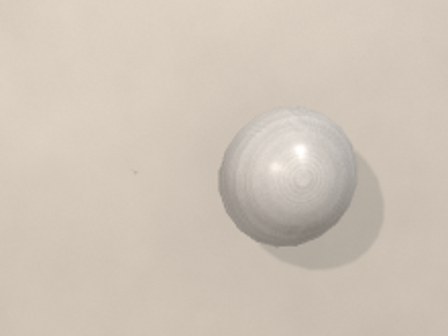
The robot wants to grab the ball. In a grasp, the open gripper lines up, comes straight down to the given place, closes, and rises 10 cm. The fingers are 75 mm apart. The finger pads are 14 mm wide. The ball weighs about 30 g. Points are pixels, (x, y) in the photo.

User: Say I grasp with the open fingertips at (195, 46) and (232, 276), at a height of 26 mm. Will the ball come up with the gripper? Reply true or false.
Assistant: false
